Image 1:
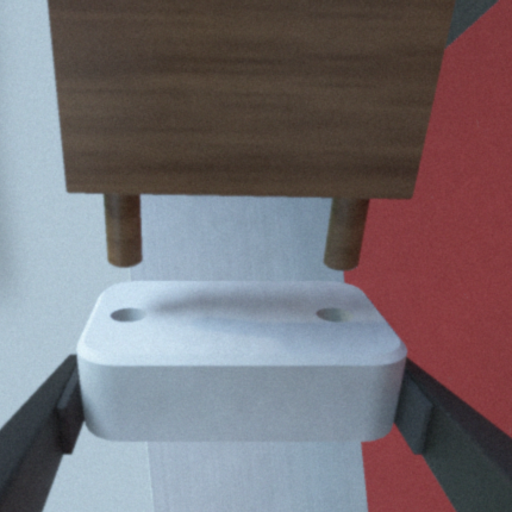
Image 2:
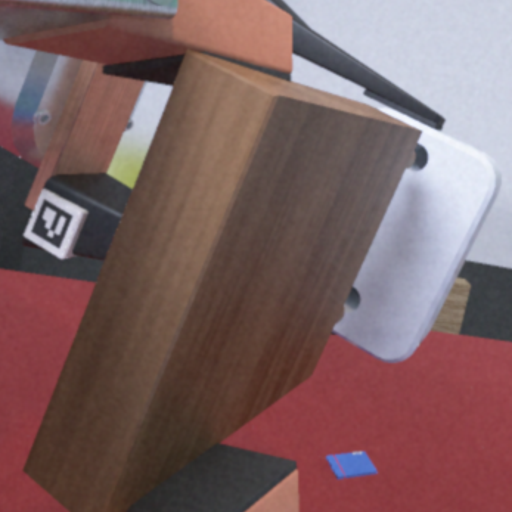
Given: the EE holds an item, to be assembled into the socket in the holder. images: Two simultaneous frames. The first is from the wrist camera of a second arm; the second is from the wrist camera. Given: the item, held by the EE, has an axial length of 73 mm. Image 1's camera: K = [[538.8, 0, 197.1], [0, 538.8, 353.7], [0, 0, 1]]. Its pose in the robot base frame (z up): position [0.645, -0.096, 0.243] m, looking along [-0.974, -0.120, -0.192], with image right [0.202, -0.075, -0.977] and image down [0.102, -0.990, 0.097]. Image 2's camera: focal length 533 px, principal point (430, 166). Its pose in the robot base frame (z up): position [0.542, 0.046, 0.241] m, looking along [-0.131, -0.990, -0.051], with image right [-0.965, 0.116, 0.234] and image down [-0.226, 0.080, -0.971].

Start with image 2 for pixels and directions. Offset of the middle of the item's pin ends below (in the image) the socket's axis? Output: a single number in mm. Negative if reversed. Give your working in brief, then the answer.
Leading end at (367, 234), socket at (380, 229)
Gap along the axis ≈ 11.3 mm
Pushed straight in, it lands at (381, 229)
Its miss has a component of 0.6 px down in the image
Scale that way ≈ 3.59 px/mm
Offset = 0.6 / 3.59 = 0.2 mm
Final answer: 0.2
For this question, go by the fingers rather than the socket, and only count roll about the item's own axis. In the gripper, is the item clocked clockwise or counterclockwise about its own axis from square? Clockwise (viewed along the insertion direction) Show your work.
Across its leading end, its midline runs from (328, 320) to (408, 143)
Square in the fingers, that would run from (368, 334) to (365, 134)
So it's rolled about 27° clockwise
Final answer: clockwise
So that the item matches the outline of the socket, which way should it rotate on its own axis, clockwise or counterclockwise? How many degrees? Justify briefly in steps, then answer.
Across its leading end, its midline runs from (328, 320) to (408, 143)
Matched to the socket, that would run from (327, 320) to (409, 144)
So it's rolled about 1° counterclockwise
Final answer: clockwise, 1 deg
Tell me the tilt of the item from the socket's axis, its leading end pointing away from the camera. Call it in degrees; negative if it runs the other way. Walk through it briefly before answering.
If it were straight, the item would be seen about 21° from end-on
It's seen about 24° from end-on
Its tail end leans 24 - 21 = 3° away from the camera, so its leading end points towards the camera
Final answer: -3
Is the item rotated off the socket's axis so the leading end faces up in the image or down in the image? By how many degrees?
down, 1 deg
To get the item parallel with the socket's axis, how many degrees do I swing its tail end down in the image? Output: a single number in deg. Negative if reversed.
1
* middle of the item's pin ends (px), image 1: (233, 264)
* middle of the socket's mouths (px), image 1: (231, 314)
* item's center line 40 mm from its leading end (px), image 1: (245, 41)
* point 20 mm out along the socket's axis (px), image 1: (234, 222)
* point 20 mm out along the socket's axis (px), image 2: (354, 238)
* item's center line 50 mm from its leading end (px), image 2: (249, 267)
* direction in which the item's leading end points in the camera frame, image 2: [0.29, 0.01, 0.96]
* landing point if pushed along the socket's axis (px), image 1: (231, 314)
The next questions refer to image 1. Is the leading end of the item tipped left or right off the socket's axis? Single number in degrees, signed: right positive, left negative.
-1
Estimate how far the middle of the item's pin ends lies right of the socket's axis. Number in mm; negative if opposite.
0.0
